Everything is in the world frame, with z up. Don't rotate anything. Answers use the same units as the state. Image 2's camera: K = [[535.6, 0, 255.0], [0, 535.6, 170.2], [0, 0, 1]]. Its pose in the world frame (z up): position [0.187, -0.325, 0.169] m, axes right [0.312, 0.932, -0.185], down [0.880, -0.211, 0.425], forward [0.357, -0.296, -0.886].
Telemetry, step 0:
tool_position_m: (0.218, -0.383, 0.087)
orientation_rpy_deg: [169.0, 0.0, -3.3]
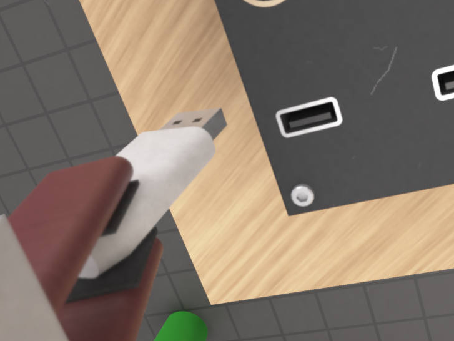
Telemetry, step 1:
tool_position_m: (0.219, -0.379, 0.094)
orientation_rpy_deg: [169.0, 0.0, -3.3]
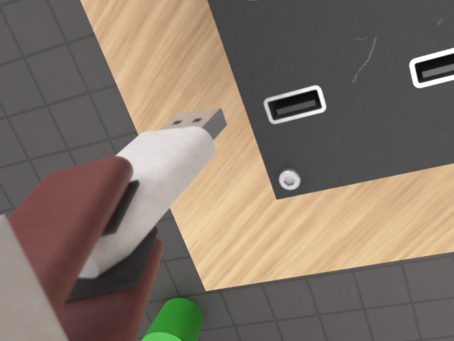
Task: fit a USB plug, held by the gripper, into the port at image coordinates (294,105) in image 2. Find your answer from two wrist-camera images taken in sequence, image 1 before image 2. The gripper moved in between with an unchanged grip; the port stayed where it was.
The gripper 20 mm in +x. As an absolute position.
(0.239, -0.379, 0.094)
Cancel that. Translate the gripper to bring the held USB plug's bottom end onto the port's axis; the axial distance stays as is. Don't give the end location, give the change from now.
(0.005, 0.019, 0.000)
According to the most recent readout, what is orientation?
[169.0, 0.0, -3.3]
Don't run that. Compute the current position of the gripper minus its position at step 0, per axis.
(0.001, 0.004, 0.007)
